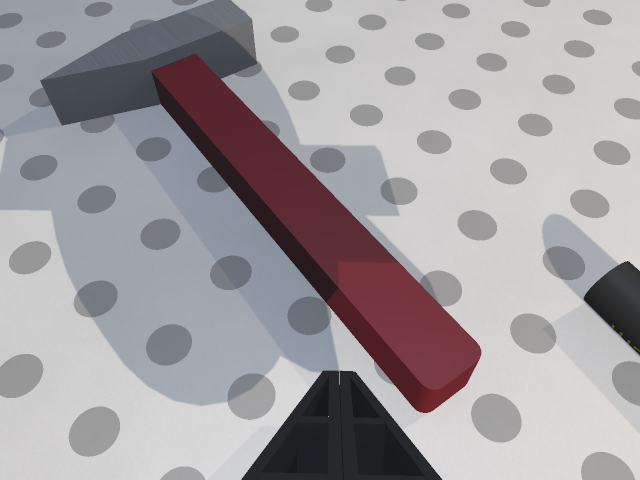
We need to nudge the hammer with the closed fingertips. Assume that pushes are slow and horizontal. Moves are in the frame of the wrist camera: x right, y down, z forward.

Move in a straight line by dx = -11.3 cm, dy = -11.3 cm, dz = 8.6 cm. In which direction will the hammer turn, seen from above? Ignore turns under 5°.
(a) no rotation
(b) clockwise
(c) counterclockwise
b
